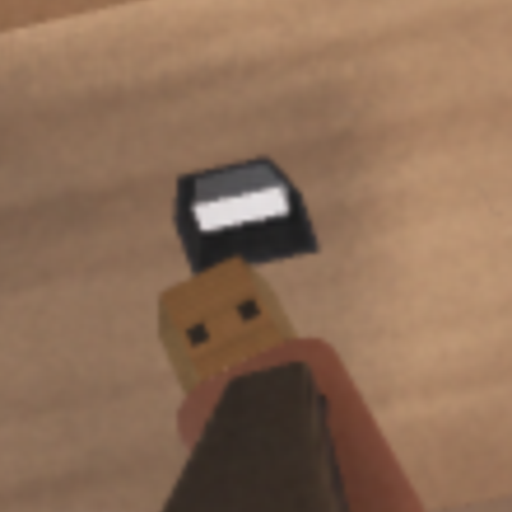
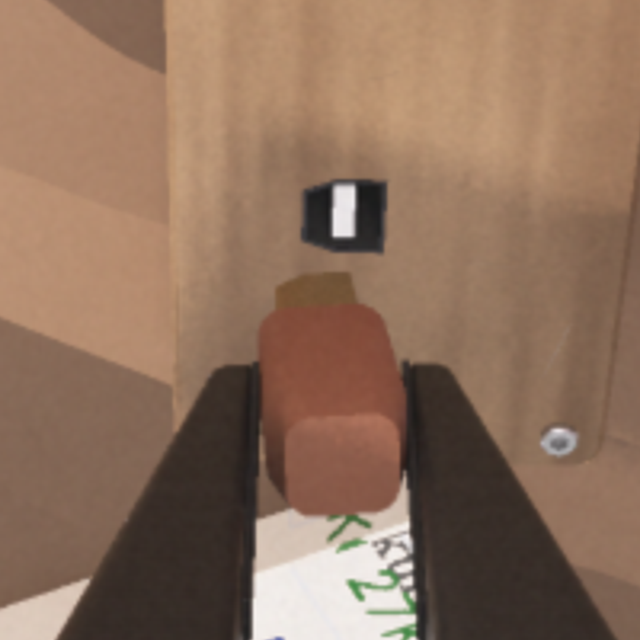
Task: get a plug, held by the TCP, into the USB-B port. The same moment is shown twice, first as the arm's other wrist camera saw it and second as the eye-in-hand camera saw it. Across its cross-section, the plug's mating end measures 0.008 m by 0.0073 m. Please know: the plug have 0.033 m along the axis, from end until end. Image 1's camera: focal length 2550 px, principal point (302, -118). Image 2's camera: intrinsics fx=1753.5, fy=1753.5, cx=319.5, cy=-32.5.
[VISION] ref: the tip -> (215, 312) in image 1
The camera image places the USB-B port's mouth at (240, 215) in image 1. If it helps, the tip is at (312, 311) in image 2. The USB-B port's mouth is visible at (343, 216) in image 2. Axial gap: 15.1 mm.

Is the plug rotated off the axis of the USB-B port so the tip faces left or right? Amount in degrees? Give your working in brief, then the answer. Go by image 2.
Tip at (312, 311)
30 mm back along its center line: (339, 447)
If it were straight, that would be at (312, 551)
The difference has a component of 28.0 px right
At about 12.29 px/mm, that's 28.0 / 12.29 = 2.3 mm
Its rear end leans asin(2.3 / 30) = 4° that way, so its tip points left
=> Left, 4°

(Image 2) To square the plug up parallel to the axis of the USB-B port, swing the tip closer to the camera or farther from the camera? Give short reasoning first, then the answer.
If it were straight, the plug would be seen about 40° from end-on
It's seen about 21° from end-on
Its rear end leans 40 - 21 = 19° closer to the camera, so its tip points farther from the camera
=> Closer

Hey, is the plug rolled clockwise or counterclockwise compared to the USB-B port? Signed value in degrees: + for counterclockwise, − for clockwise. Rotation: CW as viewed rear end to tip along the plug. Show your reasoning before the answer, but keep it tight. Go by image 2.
Across its tip, its midline runs from (275, 313) to (350, 309)
Matched to the USB-B port, that would run from (275, 312) to (350, 311)
So it's rolled about 2° counterclockwise
=> 2

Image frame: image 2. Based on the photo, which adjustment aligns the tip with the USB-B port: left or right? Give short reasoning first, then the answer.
Tip at (312, 311), USB-B port at (343, 216)
Gap along the axis ≈ 15.1 mm
Pushed straight in, it lands at (313, 217)
Its miss has a component of 30.9 px left
Scale that way ≈ 9.54 px/mm
Offset = 30.9 / 9.54 = 3.2 mm
=> Right
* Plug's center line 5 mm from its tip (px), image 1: (237, 357)
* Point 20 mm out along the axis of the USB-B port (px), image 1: (228, 399)
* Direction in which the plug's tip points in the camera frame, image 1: [-0.32, -0.42, 0.85]
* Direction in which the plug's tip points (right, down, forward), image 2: [-0.07, -0.17, 0.98]
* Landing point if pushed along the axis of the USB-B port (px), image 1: (225, 179)
